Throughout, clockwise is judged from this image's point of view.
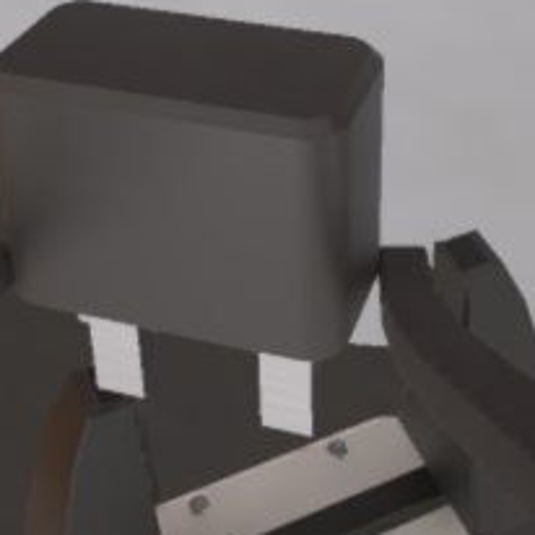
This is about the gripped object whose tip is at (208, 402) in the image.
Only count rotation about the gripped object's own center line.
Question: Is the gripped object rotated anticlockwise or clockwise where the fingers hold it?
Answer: Clockwise
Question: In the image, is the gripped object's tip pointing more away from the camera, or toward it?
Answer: Away
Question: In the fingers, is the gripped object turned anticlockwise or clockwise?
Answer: Clockwise
